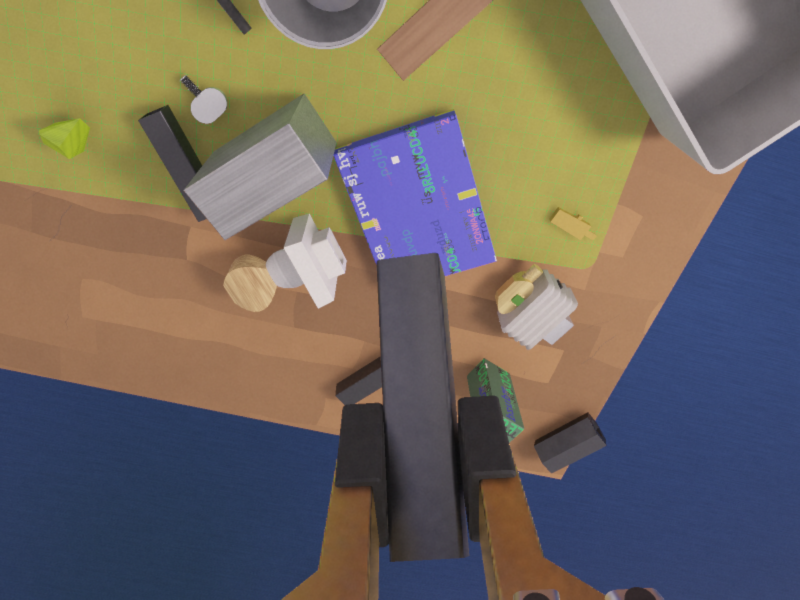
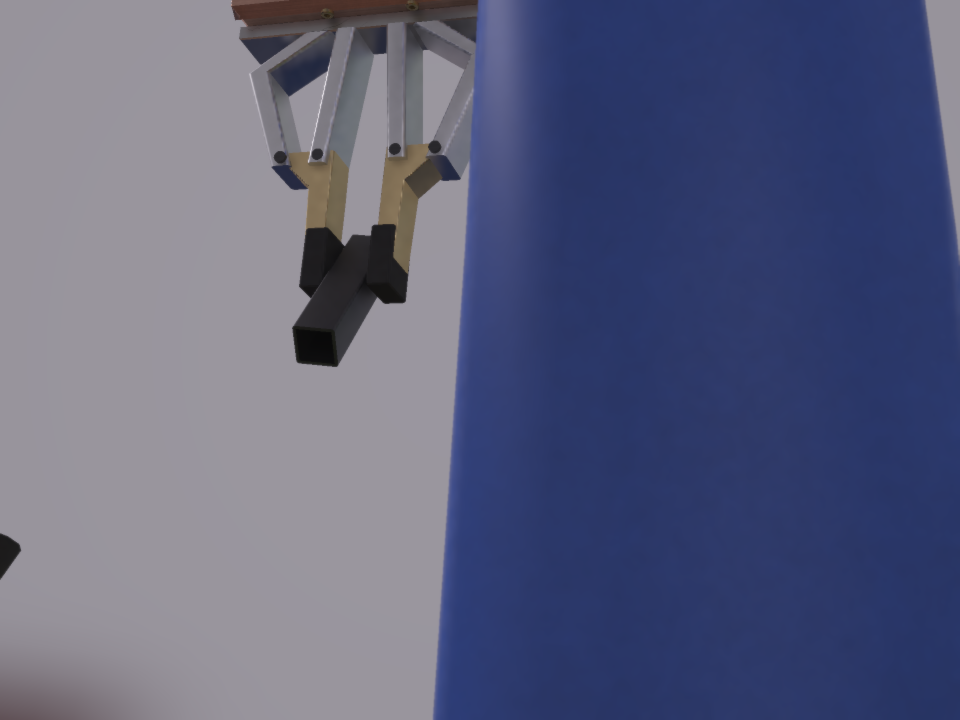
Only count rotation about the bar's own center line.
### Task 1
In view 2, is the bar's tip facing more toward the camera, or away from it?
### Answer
Toward
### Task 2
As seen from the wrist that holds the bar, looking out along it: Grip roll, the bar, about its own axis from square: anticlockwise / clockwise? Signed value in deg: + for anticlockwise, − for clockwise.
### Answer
8
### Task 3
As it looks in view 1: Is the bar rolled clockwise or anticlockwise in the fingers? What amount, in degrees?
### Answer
Anticlockwise, 8°
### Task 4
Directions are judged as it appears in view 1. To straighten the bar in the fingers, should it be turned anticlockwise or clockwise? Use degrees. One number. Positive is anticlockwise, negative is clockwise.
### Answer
-8
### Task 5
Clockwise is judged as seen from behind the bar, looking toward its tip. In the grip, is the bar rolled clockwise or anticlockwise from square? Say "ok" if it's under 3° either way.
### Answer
Anticlockwise
